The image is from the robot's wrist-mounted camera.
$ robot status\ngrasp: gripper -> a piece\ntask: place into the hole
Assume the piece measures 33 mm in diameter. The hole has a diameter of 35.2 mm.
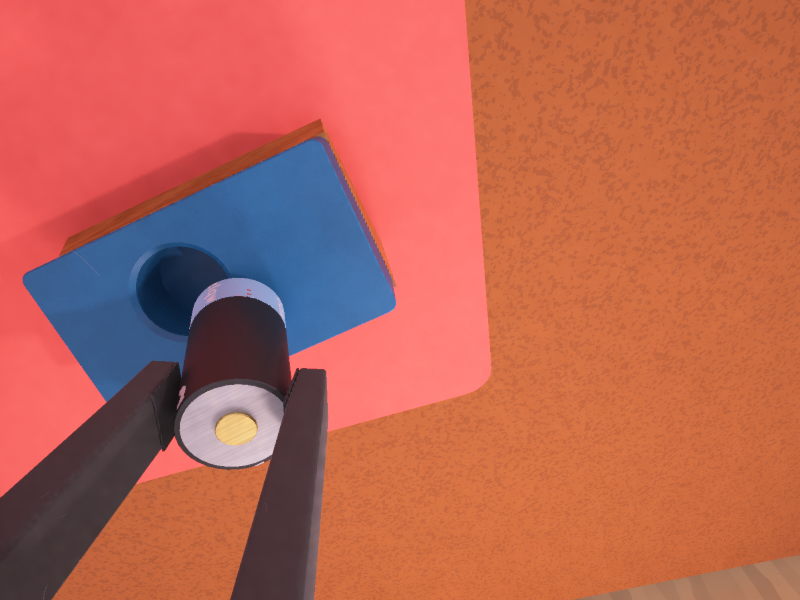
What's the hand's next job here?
Swing the piece's rear end 10° to the left and 11° toward the top of the picture, pivoting on its tip. Move the piece 21 mm to the left and 8 mm toward the top of the picture. Then guide it straight in.
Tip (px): (239,316)
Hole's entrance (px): (182,294)
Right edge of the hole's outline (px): (230,293)
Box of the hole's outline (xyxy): [134, 247, 230, 337]
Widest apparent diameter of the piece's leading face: 92 px
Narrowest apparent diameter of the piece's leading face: 76 px
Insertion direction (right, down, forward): [-0.07, -0.31, 0.95]
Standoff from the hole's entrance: 4 mm
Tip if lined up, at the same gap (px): (179,297)
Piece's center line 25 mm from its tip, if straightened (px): (223,342)
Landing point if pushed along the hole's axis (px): (241,313)
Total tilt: 15°
